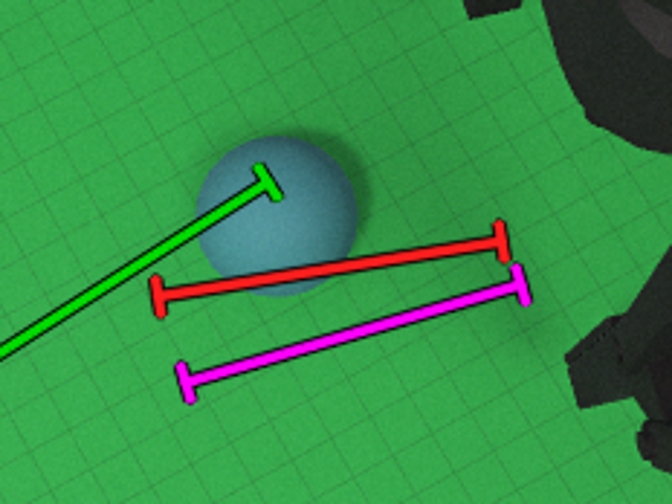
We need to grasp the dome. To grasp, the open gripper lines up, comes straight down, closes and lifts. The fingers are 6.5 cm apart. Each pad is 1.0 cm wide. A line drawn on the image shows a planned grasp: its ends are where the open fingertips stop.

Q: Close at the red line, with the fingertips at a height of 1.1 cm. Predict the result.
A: A finger catches its edge, and pushes it aside.
